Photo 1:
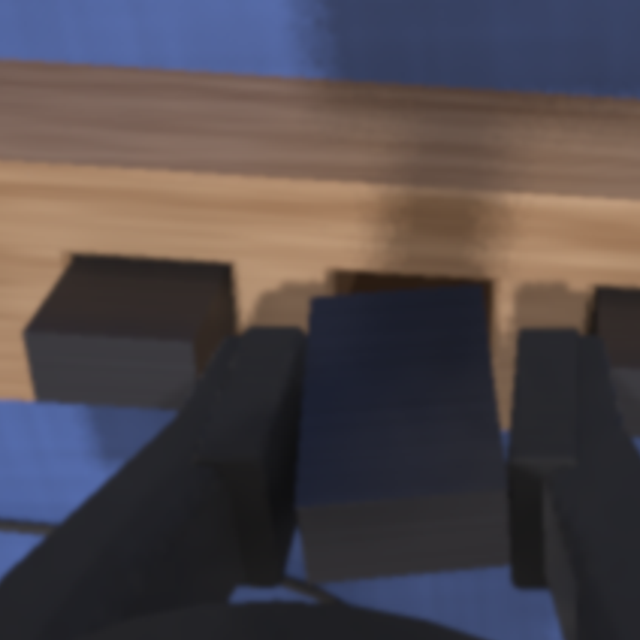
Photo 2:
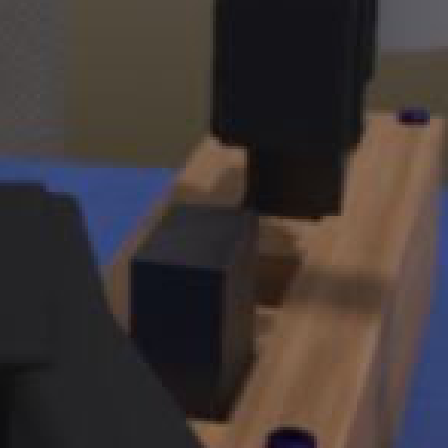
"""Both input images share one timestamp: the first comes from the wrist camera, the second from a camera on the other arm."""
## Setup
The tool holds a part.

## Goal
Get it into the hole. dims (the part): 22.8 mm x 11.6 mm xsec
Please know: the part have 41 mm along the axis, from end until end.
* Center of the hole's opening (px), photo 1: (412, 314)
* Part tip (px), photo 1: (399, 325)
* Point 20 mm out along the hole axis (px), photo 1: (395, 393)
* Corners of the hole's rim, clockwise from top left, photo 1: (331, 273), (493, 283), (490, 353), (334, 344)
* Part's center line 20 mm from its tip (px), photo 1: (402, 418)
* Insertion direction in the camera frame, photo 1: [0.02, -0.53, 0.85]
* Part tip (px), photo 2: (305, 180)
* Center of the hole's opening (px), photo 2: (248, 272)
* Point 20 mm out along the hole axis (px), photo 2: (253, 144)
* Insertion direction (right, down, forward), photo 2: [0.02, 0.96, 0.29]
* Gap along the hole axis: 15.2 mm
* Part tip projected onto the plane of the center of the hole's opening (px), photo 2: (301, 278)
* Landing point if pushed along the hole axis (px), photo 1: (412, 269)
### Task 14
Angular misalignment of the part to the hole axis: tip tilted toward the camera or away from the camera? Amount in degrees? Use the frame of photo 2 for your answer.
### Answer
8° away
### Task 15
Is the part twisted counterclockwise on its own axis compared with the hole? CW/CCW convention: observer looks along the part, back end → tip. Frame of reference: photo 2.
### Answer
Yes
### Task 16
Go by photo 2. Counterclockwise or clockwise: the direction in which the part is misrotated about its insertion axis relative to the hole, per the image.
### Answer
counterclockwise
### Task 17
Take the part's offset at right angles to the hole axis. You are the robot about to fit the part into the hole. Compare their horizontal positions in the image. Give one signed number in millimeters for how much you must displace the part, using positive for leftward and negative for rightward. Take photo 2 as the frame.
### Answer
+7.8 mm
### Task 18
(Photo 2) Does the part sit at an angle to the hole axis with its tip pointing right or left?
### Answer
Right
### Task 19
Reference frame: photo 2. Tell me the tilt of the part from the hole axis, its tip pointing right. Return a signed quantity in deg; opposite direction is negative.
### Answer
3
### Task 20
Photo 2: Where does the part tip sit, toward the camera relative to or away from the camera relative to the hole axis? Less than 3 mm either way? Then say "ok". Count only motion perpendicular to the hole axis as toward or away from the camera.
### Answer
ok
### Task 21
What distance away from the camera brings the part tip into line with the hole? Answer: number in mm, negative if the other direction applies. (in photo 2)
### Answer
1.2
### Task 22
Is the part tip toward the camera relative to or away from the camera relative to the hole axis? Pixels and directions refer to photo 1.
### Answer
Toward
